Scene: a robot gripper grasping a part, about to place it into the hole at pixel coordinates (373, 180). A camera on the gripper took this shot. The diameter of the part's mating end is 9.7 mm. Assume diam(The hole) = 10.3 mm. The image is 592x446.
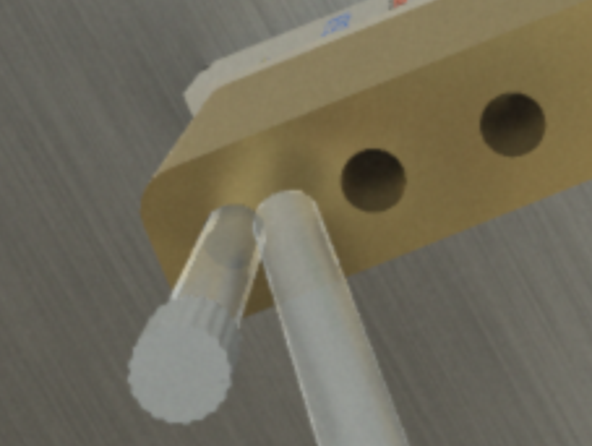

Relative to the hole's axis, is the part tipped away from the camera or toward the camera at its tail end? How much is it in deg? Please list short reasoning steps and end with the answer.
Tip at [283, 214]
30 mm back along its center line: [340, 380]
If it were straight, that would be at [255, 309]
The difference has a component of 70.2 px away from the camera
At about 8.03 px/mm, that's 70.2 / 8.03 = 8.7 mm
Its tail end leans asin(8.7 / 30) = 17° that way, so its tip points toward the camera
So: away, 17 degrees
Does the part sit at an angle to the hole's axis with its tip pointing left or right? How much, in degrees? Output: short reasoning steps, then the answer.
Tip at [283, 214]
30 mm back along its center line: [340, 380]
If it were straight, that would be at [255, 309]
The difference has a component of 97.3 px right
At about 8.27 px/mm, that's 97.3 / 8.27 = 11.8 mm
Its tail end leans asin(11.8 / 30) = 23° that way, so its tip points left
So: left, 23 degrees
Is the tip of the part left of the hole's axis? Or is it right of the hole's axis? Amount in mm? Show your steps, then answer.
Tip at [283, 214], hole at [373, 180]
Gap along the axis ≈ 8.3 mm
Pushed straight in, it lands at [289, 193]
Its miss has a component of 79.5 px left
Scale that way ≈ 6.44 px/mm
Offset = 79.5 / 6.44 = 12.3 mm
So: left, 12.3 mm
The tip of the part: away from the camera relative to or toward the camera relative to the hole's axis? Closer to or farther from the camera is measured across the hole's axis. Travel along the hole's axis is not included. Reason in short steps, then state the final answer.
Tip at [283, 214], hole at [373, 180]
Gap along the axis ≈ 8.3 mm
Pushed straight in, it lands at [289, 193]
Its miss has a component of 28.0 px away from the camera
Scale that way ≈ 6.31 px/mm
Offset = 28.0 / 6.31 = 4.4 mm
So: away
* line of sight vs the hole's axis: 20 degrees
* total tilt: 29 degrees
